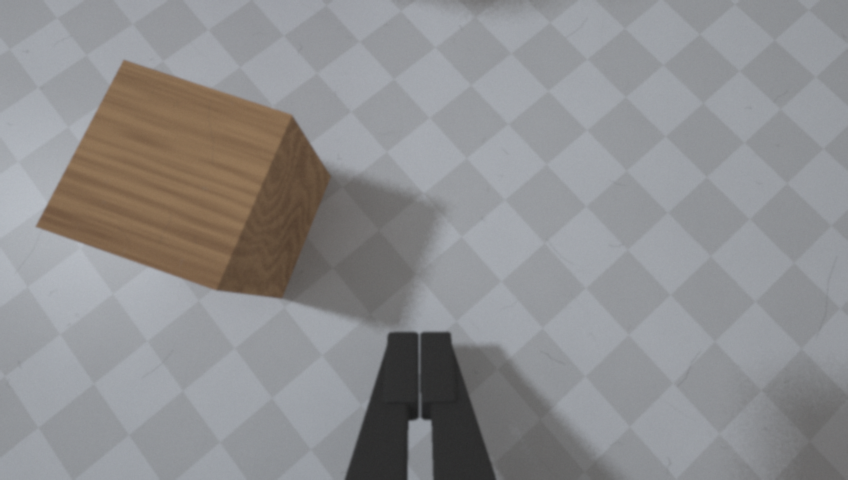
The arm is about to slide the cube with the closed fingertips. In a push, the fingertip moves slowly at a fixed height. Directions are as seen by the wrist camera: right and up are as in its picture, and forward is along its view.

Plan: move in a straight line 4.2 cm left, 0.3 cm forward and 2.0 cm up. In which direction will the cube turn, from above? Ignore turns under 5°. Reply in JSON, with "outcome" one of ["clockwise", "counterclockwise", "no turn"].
{"outcome": "clockwise"}

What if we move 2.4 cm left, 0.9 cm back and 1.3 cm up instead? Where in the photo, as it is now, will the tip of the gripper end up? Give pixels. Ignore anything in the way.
(313, 294)

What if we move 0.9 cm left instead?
(383, 341)
